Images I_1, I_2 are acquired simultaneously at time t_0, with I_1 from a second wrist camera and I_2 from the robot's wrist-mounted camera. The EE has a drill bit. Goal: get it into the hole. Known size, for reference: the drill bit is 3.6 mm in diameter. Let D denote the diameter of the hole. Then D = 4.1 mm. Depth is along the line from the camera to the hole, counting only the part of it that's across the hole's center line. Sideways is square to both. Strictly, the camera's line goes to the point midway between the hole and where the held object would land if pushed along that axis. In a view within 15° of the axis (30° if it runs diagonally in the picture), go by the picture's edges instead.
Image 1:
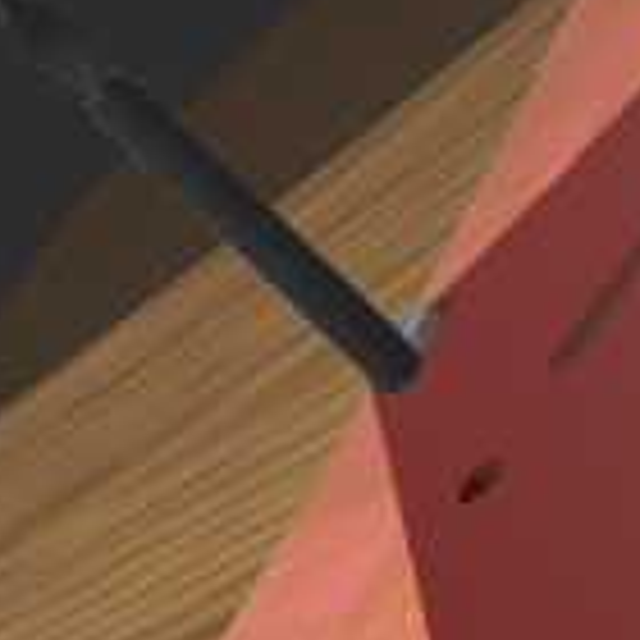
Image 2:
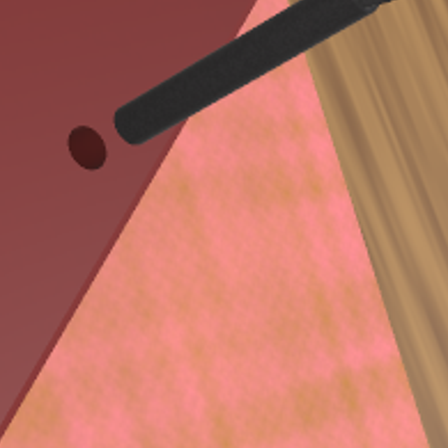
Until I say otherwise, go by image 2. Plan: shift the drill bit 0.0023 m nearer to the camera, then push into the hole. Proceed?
Not yet. That move goes the wrong way. Tilt the drill bit's back end 3.5 degrees nearer to the camera, pivoting on its leading end. Shift the drill bit 0.0023 m further from the camera. Then slide it straight in.
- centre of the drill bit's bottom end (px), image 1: (404, 376)
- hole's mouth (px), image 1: (481, 479)
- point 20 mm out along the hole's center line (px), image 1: (268, 268)
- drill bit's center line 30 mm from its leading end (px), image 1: (70, 57)
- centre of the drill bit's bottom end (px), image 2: (128, 127)
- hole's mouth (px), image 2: (87, 147)
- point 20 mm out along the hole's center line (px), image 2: (238, 69)
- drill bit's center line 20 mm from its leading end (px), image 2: (295, 29)
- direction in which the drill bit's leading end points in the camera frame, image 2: [-0.74, 0.34, 0.59]
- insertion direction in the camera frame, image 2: [-0.72, 0.29, 0.63]
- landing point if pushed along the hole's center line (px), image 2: (70, 157)
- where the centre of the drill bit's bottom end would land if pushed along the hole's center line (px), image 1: (486, 458)

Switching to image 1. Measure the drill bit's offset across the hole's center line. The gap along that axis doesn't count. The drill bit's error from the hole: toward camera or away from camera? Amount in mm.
Away from camera, 1.9 mm.

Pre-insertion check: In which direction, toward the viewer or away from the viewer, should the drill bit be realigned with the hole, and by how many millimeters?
Toward the viewer, 1.9 mm

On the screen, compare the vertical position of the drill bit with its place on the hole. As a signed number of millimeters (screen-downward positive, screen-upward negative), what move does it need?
+1.2 mm
